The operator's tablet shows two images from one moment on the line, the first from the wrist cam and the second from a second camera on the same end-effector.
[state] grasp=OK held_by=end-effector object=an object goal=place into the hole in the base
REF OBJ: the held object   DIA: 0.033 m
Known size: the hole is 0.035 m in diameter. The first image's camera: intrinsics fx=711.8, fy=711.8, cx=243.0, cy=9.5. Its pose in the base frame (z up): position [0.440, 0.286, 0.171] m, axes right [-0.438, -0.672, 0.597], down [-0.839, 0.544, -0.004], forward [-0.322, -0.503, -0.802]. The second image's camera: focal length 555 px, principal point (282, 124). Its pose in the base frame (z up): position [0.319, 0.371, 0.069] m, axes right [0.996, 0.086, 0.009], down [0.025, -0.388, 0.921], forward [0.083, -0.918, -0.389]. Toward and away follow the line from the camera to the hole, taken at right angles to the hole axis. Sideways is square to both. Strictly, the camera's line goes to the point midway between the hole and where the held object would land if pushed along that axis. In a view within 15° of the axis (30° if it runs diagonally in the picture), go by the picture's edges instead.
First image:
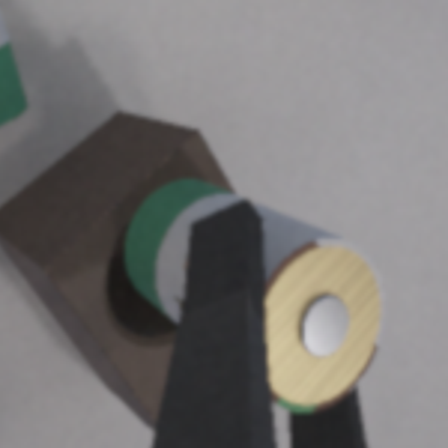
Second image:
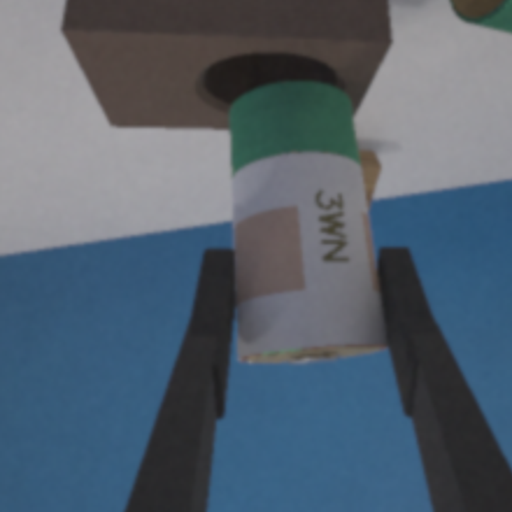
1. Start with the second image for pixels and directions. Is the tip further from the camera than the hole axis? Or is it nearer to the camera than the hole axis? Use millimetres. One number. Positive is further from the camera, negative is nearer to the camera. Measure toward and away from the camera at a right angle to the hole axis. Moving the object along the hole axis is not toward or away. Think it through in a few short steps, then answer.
The second image: tip at (290, 111), hole at (270, 89)
The first image: tip at (182, 241), hole at (169, 272)
Let g be the gap along the axis, d the offset away from the second image's camera, and s the offset to the right in the second image
s ≈ 5.3 mm
In the second image it looks 5.9 mm out along the axis: 0.9 g + 0.44 d - 0.01 s = 5.9
In the first image it looks -8.4 mm across the axis (down is positive): -0.96 d - 0.29 s = -8.4
Solving: g = 3.1 mm, d = 7.1 mm
So: 7.1

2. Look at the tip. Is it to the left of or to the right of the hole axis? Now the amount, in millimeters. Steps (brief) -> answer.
Tip at (290, 111), hole at (270, 89)
Gap along the axis ≈ 3.1 mm
Pushed straight in, it lands at (290, 101)
Its miss has a component of 20.1 px to the right
Scale that way ≈ 3.76 px/mm
Offset = 20.1 / 3.76 = 5.3 mm
So: 5.3 mm right

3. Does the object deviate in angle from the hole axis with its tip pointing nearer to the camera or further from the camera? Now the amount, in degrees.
4 degrees further

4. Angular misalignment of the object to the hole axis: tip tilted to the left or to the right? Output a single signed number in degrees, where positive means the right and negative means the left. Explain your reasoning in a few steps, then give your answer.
Tip at (290, 111)
50 mm back along its center line: (308, 304)
If it were straight, that would be at (293, 306)
The difference has a component of 14.4 px to the right
At about 4.31 px/mm, that's 14.4 / 4.31 = 3.3 mm
Its rear end leans asin(3.3 / 50) = 4° that way, so its tip points to the left
So: -4

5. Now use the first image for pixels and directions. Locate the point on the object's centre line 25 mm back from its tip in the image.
(229, 269)

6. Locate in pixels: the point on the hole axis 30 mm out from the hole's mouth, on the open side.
(234, 309)

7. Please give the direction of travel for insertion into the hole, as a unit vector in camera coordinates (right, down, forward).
[-0.60, 0.00, 0.80]

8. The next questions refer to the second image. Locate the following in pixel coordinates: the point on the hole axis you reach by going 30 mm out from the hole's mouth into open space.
(270, 202)

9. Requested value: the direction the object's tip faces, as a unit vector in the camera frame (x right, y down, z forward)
[-0.08, -0.89, 0.45]

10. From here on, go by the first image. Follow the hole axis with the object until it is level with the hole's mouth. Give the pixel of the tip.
(176, 238)

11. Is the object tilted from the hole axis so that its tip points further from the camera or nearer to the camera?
Further

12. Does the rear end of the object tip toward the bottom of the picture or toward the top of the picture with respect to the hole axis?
Down

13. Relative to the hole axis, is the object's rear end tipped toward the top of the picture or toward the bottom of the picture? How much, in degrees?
2 degrees down
